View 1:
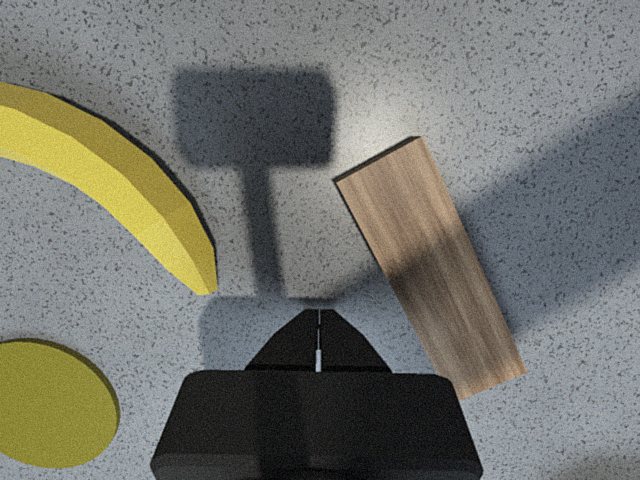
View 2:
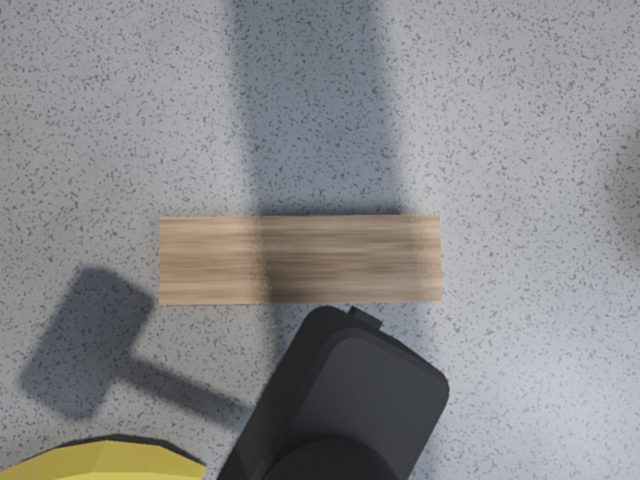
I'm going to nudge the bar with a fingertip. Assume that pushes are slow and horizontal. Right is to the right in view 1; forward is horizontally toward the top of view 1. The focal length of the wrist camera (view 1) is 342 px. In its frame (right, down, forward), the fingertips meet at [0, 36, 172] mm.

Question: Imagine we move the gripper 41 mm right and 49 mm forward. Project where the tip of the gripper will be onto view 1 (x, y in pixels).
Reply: [407, 216]

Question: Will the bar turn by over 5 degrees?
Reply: Yes.
